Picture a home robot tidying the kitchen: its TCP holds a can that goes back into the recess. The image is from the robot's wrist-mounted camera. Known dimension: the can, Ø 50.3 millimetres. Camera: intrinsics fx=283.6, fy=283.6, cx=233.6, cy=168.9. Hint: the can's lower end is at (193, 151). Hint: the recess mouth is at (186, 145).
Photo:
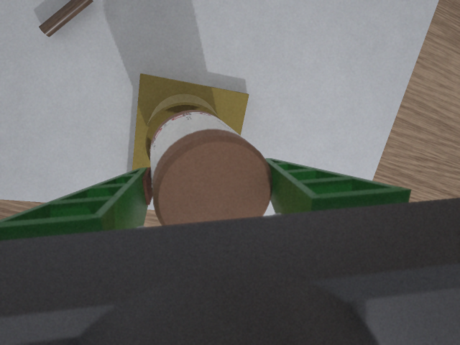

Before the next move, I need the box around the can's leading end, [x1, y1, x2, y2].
[153, 112, 229, 185]
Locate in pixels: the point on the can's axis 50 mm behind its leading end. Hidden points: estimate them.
(210, 183)
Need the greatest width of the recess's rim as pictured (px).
81 px
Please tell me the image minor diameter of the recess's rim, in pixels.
76 px
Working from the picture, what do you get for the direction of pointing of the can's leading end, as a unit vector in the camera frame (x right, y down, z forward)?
[-0.28, -0.35, 0.89]
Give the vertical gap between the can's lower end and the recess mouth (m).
0.0137 m
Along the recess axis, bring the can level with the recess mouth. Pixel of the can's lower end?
(191, 144)
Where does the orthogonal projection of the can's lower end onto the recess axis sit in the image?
(187, 151)
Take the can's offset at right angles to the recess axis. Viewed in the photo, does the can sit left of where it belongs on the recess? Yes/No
No
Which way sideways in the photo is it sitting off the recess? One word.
right
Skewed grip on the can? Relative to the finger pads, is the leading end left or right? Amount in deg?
left, 9.8°
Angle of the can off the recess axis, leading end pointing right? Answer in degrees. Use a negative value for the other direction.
-6.0
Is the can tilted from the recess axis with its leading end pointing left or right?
left
